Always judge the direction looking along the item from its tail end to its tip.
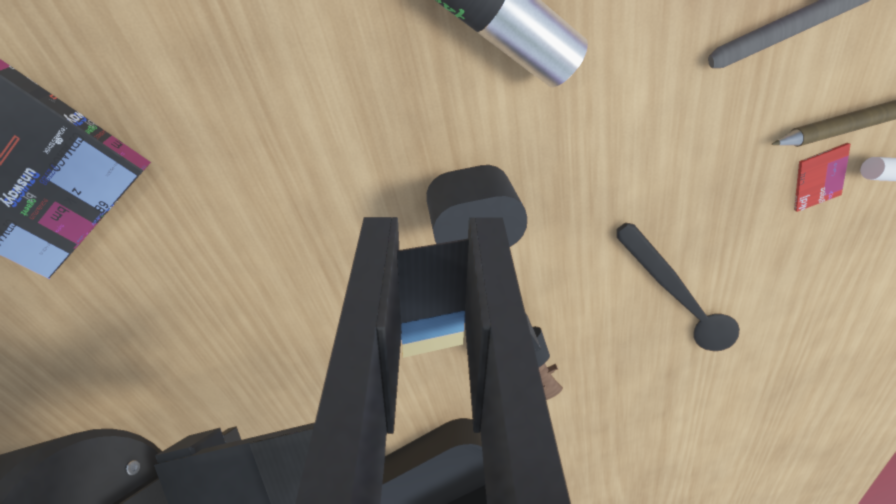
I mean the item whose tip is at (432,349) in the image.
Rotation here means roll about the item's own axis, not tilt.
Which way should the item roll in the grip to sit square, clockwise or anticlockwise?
Clockwise
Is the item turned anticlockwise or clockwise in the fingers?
Anticlockwise
